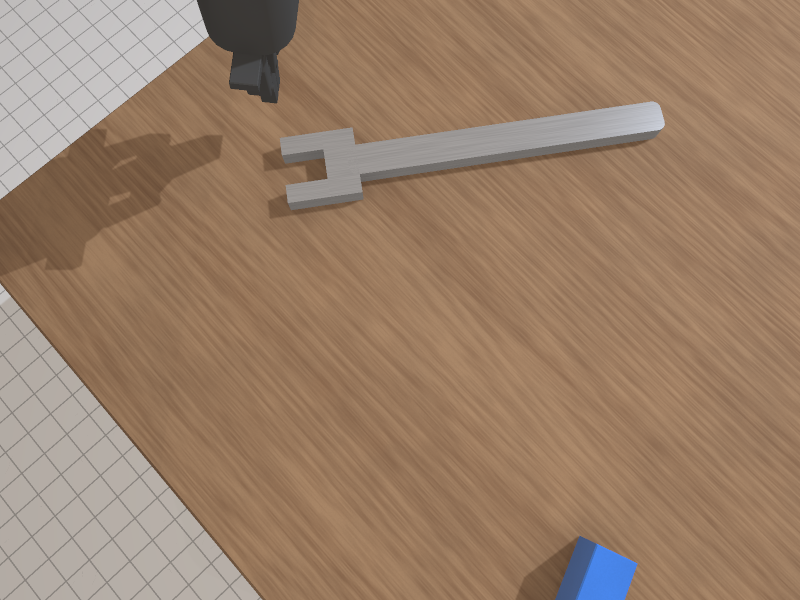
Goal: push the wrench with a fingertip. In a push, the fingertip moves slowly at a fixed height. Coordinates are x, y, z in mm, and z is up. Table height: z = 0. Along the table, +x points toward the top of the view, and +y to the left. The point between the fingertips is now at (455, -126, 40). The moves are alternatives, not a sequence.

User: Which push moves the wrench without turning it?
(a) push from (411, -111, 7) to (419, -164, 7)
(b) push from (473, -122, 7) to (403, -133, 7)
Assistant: (a)
